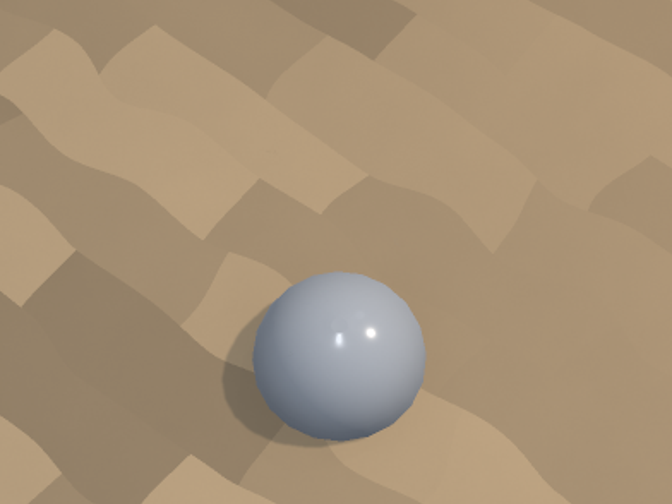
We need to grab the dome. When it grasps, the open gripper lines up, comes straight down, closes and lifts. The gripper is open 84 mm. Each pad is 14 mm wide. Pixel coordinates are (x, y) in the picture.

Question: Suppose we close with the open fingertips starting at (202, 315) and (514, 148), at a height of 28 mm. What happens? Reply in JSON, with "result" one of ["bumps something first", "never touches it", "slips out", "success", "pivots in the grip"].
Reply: {"result": "never touches it"}
